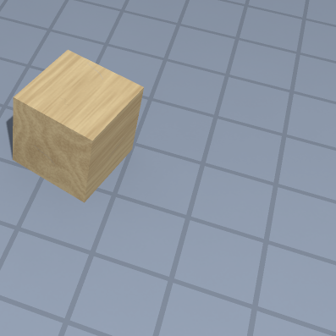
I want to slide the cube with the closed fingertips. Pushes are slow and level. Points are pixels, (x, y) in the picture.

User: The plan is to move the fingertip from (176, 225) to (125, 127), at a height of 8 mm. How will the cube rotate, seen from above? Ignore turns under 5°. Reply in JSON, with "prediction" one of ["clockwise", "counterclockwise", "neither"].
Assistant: {"prediction": "counterclockwise"}
